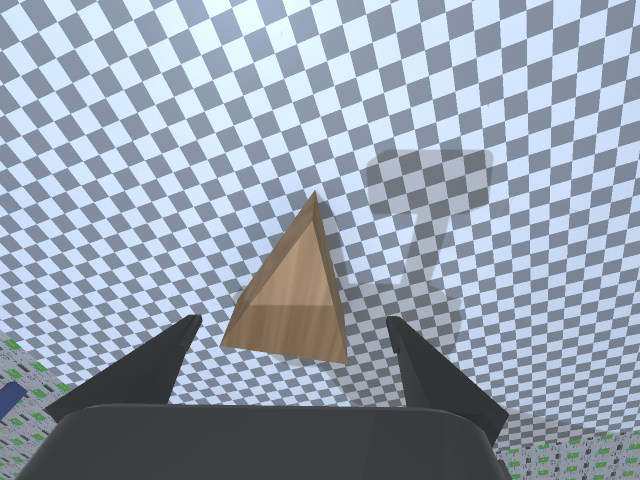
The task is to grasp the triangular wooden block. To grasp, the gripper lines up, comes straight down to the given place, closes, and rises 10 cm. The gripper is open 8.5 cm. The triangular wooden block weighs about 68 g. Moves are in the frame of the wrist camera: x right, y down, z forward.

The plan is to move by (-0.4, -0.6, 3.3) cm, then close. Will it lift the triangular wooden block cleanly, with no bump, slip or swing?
Yes
